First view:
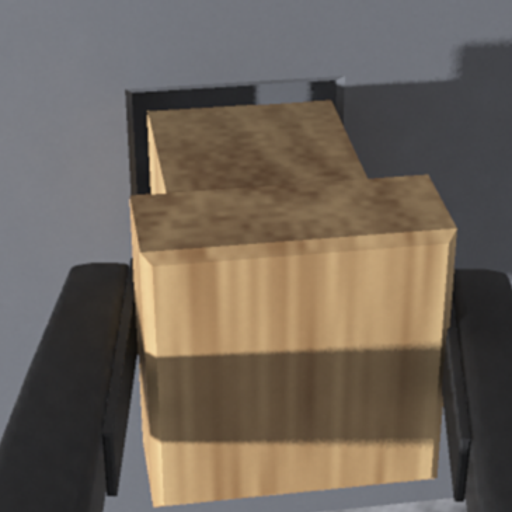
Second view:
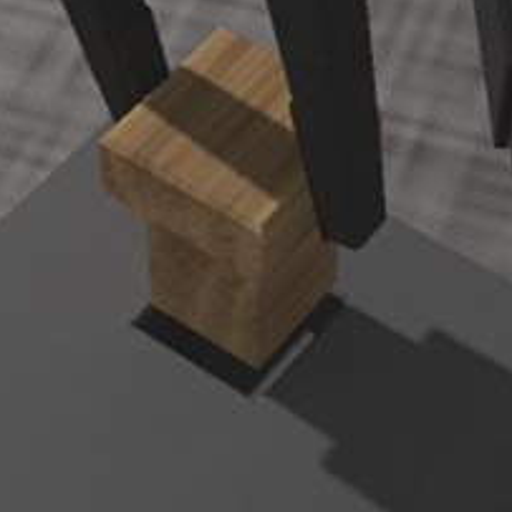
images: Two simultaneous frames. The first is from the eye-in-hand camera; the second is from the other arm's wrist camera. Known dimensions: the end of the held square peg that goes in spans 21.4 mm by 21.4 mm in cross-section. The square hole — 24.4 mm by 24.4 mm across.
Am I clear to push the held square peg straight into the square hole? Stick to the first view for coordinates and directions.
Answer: Yes. It's lined up and straight, so push it straight in.

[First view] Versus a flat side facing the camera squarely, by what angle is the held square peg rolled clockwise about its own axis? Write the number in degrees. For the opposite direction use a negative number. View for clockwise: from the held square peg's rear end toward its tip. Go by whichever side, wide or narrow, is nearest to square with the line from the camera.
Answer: 15
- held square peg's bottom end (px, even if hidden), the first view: (239, 184)
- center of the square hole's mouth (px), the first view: (237, 182)
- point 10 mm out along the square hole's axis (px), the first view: (249, 221)
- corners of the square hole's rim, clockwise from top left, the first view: (132, 95), (338, 82), (333, 261), (141, 276)
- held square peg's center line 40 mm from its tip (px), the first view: (297, 368)
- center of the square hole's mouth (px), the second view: (241, 311)
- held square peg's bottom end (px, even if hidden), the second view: (244, 297)
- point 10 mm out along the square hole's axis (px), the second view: (240, 272)
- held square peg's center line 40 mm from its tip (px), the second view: (241, 130)
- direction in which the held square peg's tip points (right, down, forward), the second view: [0.01, 0.72, 0.69]
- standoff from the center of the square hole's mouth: 0.26 cm
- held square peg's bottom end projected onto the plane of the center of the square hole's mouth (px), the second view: (244, 307)
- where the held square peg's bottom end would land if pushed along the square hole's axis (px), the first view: (236, 174)
